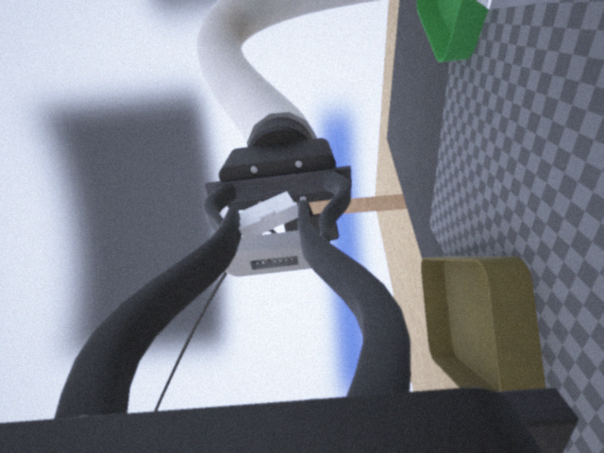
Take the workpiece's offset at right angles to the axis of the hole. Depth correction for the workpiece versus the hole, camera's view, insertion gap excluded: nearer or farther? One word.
farther

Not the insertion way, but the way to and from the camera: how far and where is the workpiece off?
32 mm too close to the camera

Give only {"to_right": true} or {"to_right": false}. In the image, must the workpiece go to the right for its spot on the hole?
{"to_right": true}

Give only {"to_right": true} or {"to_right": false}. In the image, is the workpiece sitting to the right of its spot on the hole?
{"to_right": false}

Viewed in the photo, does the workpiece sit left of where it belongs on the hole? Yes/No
Yes

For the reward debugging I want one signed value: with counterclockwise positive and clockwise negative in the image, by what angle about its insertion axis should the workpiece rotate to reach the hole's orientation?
-13°

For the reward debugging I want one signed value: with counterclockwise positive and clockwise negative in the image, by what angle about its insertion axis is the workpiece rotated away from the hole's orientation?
13°

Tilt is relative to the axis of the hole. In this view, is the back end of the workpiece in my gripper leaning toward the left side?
No

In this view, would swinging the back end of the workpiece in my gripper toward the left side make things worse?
No

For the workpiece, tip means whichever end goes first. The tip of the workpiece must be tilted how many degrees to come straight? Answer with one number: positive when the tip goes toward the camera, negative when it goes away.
+3°

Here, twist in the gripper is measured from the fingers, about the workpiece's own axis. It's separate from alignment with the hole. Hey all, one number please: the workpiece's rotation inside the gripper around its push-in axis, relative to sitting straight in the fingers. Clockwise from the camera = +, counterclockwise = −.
-13°

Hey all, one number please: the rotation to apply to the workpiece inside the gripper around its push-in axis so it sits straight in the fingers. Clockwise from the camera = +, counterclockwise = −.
13°

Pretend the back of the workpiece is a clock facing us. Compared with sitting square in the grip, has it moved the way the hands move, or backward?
It has moved backward, 13°.
